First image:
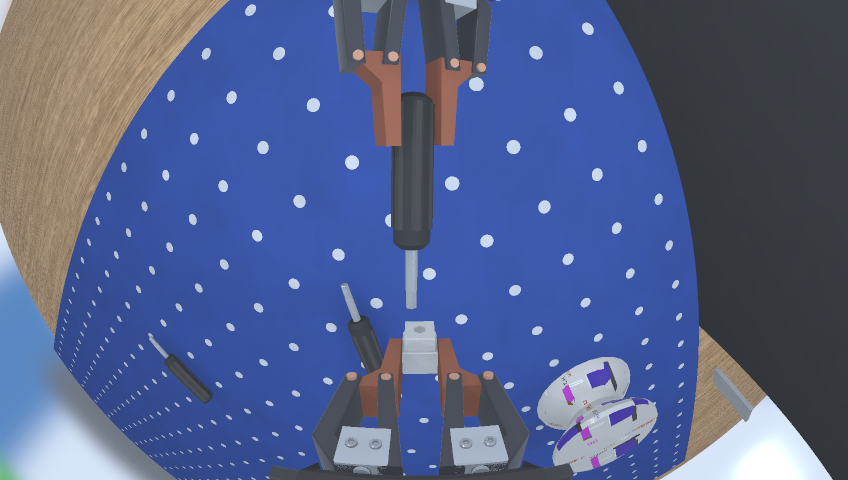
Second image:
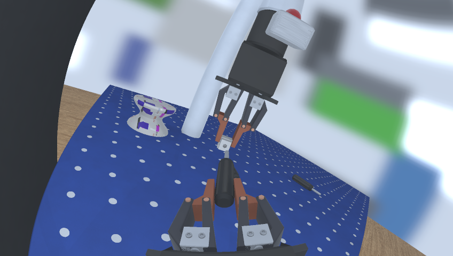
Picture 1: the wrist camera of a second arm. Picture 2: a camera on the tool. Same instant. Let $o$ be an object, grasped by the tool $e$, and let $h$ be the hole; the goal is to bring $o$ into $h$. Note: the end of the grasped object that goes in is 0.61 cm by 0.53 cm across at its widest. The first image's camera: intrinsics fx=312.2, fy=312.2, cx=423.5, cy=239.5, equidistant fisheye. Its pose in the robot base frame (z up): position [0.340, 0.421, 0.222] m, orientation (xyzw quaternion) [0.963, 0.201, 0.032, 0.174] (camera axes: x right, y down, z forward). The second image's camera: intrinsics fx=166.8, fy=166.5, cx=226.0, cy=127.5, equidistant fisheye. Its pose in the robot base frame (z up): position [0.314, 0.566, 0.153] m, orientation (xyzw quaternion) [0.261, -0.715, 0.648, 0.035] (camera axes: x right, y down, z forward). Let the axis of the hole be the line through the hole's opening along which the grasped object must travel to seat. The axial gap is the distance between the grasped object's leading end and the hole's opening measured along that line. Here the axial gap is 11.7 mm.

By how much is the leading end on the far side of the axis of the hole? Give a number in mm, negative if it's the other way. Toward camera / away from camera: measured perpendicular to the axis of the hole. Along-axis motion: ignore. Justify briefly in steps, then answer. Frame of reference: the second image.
The second image: leading end at (226, 151), hole at (224, 146)
The first image: leading end at (411, 307), hole at (419, 329)
Let g be the gap along the axis, d the offset away from the second image's camera, and s the offset to the right in the second image
s ≈ 2.3 mm
In the second image it looks 8.8 mm out along the axis: 0.32 g + 0.95 d - 0.01 s = 8.8
In the first image it looks 11.8 mm out along the axis: 0.82 g + 0.52 d - 0.25 s = 11.8
Solving: g = 11.7 mm, d = 5.3 mm
Answer: 5.3
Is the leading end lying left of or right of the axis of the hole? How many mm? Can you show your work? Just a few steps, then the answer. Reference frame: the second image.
Leading end at (226, 151), hole at (224, 146)
Gap along the axis ≈ 11.7 mm
Pushed straight in, it lands at (226, 149)
Its miss has a component of 1.5 px right
Scale that way ≈ 0.65 px/mm
Offset = 1.5 / 0.65 = 2.3 mm
Answer: 2.3 mm right
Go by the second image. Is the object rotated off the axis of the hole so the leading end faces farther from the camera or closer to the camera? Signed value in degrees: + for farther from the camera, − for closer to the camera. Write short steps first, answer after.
If it were straight, the object would be seen about 21° from end-on
It's seen about 26° from end-on
Its tail end leans 26 - 21 = 5° farther from the camera, so its leading end points closer to the camera
Answer: -5
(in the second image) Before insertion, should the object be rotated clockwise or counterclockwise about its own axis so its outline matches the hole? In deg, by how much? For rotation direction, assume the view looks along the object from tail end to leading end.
Can't tell exactly from this view: somewhere between 25 deg clockwise and 6 deg counterclockwise. A closer look or another angle would help.
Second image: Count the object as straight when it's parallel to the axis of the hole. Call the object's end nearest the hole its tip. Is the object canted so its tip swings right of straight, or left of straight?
Right
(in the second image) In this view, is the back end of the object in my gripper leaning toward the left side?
Yes
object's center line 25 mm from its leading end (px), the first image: (411, 261)
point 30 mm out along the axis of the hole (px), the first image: (419, 279)
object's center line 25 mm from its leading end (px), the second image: (226, 160)
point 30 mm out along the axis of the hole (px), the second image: (225, 153)
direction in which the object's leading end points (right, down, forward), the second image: [0.03, -0.31, 0.95]
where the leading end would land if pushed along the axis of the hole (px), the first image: (411, 325)
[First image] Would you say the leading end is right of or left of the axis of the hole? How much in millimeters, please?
4.4 mm left
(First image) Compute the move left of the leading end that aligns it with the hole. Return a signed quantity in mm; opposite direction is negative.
-4.4
